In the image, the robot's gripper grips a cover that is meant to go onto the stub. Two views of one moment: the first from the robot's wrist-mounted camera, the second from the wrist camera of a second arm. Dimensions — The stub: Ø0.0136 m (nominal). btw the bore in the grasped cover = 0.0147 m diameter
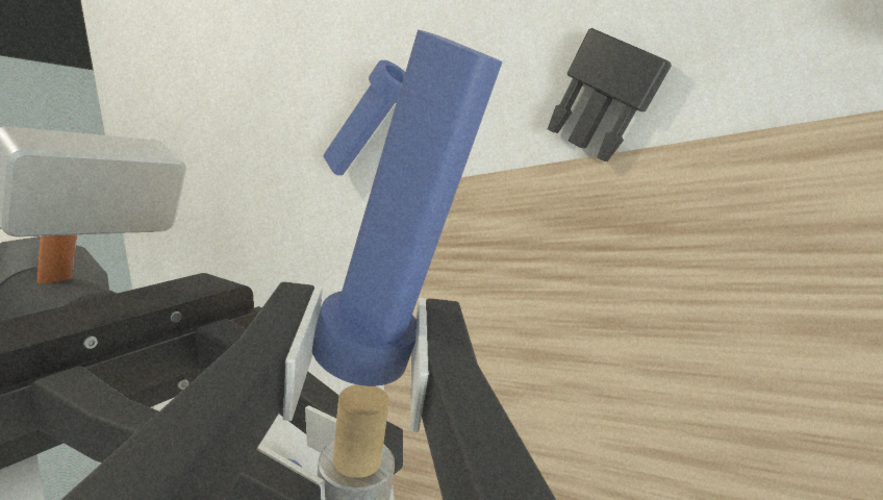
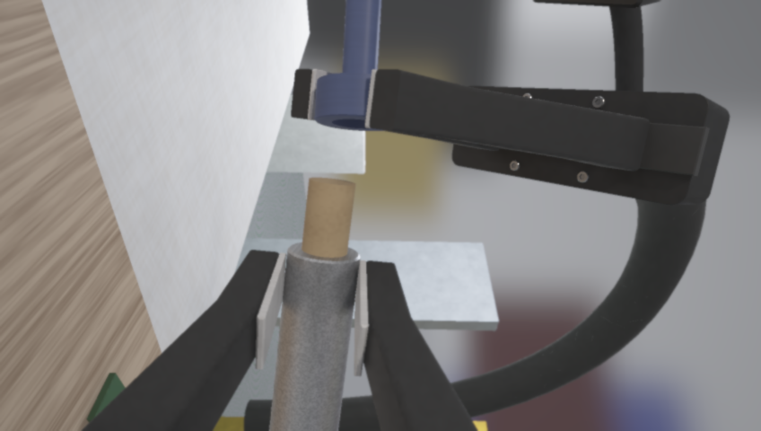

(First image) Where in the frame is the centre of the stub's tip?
[364, 398]
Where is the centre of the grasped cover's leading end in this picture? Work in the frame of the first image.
[359, 353]
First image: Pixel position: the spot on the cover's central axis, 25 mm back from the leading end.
[387, 268]
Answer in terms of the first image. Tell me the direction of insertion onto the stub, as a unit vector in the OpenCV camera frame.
[-0.15, 0.92, 0.36]
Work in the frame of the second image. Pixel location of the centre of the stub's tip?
[332, 181]
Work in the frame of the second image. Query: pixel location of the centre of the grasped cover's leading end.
[357, 124]
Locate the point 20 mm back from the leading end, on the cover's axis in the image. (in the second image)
[361, 53]
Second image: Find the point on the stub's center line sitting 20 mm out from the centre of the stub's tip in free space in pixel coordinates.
[340, 110]
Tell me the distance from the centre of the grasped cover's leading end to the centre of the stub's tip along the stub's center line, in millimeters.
17
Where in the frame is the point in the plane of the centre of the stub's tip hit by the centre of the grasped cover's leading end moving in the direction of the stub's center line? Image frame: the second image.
[350, 182]
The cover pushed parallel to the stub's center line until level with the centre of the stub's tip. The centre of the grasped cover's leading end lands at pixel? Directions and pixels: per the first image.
[353, 409]
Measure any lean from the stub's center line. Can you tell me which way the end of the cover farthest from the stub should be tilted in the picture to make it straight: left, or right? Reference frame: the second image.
Right
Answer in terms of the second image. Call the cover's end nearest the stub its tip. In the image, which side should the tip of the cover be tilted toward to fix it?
Left
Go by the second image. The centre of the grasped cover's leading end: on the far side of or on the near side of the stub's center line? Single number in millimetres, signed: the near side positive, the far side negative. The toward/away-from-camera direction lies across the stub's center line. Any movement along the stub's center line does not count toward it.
-1
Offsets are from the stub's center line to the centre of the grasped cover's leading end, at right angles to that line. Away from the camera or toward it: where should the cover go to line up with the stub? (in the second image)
Toward it
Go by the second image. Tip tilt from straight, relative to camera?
10° toward the camera.
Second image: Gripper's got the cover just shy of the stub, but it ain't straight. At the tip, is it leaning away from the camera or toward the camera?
Toward
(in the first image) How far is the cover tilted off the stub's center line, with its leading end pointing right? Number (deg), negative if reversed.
-10
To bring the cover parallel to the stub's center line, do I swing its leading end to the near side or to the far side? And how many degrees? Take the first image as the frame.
4° to the near side
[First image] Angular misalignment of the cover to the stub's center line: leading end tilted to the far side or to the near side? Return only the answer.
far side
